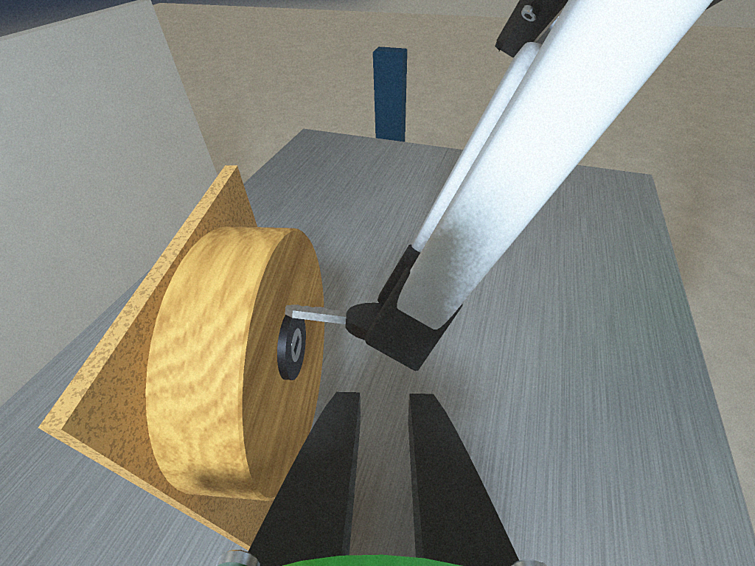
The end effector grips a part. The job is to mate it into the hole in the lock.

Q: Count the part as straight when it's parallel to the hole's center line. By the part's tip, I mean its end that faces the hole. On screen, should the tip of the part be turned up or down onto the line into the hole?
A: down
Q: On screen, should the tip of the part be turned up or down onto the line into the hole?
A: down
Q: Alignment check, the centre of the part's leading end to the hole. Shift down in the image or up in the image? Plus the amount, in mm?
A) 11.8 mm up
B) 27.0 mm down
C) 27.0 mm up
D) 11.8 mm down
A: D
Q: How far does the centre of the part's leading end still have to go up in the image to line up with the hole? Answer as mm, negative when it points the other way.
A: -11.8
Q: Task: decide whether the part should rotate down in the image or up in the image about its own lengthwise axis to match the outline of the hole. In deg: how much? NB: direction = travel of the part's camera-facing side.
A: 31° down
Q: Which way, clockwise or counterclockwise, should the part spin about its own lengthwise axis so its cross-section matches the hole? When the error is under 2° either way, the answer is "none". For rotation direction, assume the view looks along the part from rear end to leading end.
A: Counterclockwise
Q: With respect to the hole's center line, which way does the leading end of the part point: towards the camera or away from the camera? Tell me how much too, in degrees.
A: 3° towards
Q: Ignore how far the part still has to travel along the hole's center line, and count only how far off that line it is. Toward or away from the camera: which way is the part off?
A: Toward the camera
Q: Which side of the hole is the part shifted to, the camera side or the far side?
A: The camera side, 16.1 mm.
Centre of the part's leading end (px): (286,309)
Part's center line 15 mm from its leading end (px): (331,315)
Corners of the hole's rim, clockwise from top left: (297,334), (299,339), (295,355), (293,350)
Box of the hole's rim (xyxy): [293, 334, 299, 355]
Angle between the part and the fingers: 67°
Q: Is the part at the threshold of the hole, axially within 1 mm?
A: Yes
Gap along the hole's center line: 0.3 mm
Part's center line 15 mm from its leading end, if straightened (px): (331,311)
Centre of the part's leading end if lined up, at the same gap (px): (297,344)
